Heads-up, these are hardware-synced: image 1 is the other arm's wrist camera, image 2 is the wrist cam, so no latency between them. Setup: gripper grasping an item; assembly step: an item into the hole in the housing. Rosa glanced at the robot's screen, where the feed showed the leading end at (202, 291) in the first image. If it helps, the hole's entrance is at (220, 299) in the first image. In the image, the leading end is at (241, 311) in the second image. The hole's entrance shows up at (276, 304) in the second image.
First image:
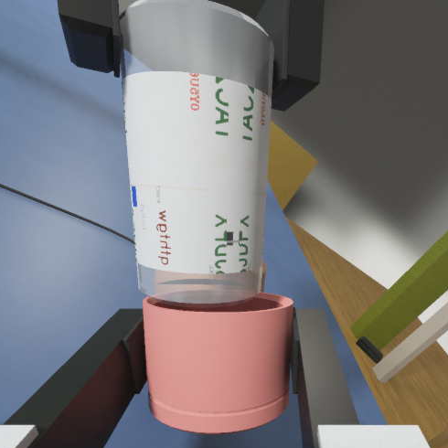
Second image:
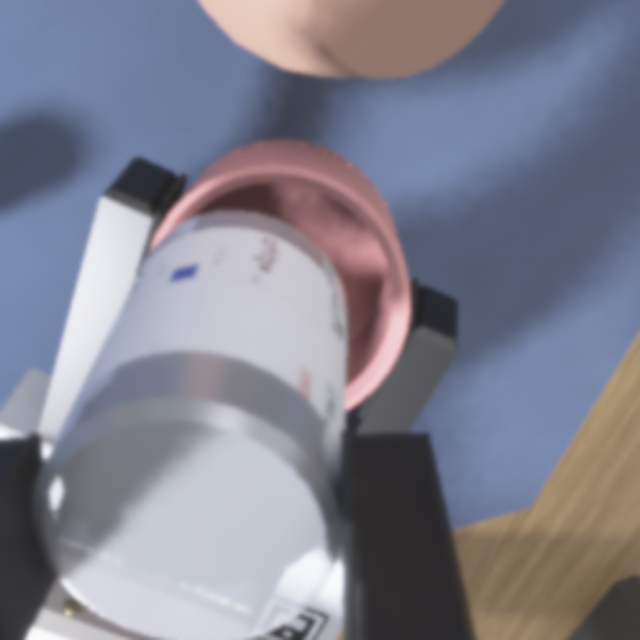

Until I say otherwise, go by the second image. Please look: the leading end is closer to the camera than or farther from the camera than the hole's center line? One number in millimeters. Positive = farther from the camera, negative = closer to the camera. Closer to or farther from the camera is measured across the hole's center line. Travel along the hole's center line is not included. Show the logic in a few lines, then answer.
The second image: leading end at (241, 311), hole at (276, 304)
The first image: leading end at (202, 291), hole at (220, 299)
Let g be the gap along the axis, d the offset away from the second image's camera, and s the offset to the right in the second image
s ≈ -6.4 mm
In the second image it looks 2.7 mm out along the axis: 0.28 g + 0.96 d + 0.06 s = 2.7
In the first image it looks 2.7 mm out along the axis: 0.99 g - 0.15 d = 2.7
Solving: g = 3.1 mm, d = 2.3 mm
Final answer: 2.3

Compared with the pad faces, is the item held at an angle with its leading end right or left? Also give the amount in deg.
right, 1°

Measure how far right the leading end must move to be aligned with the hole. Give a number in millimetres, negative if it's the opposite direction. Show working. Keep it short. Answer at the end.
Leading end at (241, 311), hole at (276, 304)
Gap along the axis ≈ 3.1 mm
Pushed straight in, it lands at (242, 307)
Its miss has a component of 32.3 px left
Scale that way ≈ 5.07 px/mm
Offset = 32.3 / 5.07 = 6.4 mm
Final answer: 6.4

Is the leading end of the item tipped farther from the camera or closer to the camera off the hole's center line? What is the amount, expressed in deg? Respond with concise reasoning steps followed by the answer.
Leading end at (241, 311)
50 mm back along its center line: (208, 448)
If it were straight, that would be at (212, 407)
The difference has a component of 42.0 px farther from the camera
At about 6.04 px/mm, that's 42.0 / 6.04 = 7.0 mm
Its rear end leans asin(7.0 / 50) = 8° that way, so its leading end points closer to the camera
Final answer: closer, 8°

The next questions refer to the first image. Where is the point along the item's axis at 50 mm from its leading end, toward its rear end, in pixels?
(200, 128)

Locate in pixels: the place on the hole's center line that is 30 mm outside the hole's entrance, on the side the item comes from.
(220, 212)

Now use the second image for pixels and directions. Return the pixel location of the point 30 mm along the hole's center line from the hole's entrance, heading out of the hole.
(267, 354)

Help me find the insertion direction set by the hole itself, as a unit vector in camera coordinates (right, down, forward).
[0.00, -0.45, 0.89]

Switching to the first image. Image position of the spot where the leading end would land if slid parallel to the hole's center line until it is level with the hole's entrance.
(202, 299)
